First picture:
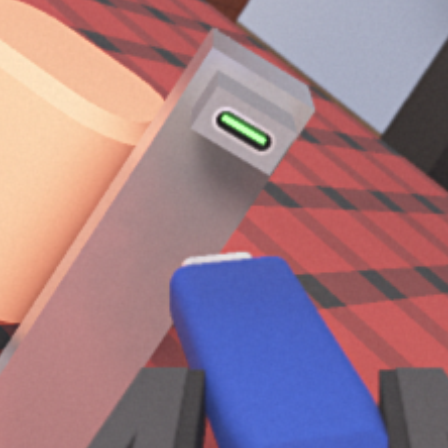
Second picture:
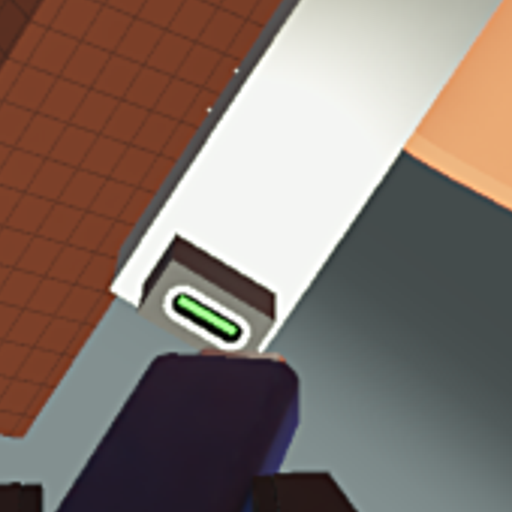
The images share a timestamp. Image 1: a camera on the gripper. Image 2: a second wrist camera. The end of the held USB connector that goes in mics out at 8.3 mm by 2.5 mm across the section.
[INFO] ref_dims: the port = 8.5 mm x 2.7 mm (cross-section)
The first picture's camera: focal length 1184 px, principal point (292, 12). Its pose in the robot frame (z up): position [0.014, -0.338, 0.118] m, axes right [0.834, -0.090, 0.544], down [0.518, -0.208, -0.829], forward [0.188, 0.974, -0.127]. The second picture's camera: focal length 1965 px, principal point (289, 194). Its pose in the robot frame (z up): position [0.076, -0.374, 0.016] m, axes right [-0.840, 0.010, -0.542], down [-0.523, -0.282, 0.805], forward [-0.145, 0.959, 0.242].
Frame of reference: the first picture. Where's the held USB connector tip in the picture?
(217, 264)
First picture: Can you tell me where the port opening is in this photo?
(243, 131)
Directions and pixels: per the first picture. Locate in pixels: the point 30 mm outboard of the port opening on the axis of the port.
(251, 209)
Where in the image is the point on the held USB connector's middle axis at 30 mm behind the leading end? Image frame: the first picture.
(282, 395)
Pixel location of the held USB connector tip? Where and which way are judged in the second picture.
(240, 362)
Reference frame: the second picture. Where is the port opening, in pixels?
(206, 318)
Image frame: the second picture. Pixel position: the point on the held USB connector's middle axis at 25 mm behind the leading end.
(176, 485)
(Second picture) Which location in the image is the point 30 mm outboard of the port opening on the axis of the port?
(198, 439)
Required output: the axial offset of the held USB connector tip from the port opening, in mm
28.9 mm
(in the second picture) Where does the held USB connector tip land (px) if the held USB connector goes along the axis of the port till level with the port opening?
(243, 255)
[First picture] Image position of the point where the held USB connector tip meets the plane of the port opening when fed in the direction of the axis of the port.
(216, 179)
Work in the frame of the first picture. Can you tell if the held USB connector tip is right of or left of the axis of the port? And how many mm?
left, 4.1 mm
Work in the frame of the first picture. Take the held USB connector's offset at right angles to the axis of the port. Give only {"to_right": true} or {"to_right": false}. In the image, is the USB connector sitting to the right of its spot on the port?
{"to_right": false}
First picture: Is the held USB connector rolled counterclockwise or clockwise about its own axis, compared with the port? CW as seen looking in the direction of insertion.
counterclockwise
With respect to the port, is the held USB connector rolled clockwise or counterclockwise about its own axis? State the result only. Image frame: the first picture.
counterclockwise
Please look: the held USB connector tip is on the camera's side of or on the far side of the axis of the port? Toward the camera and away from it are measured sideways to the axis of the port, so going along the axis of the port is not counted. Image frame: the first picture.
far side
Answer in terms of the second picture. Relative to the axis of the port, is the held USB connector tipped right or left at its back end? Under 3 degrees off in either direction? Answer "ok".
left
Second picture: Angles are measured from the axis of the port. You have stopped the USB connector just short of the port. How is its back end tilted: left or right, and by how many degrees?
Left, 11°
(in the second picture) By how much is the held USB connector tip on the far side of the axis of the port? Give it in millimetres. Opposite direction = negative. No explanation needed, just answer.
-7.0
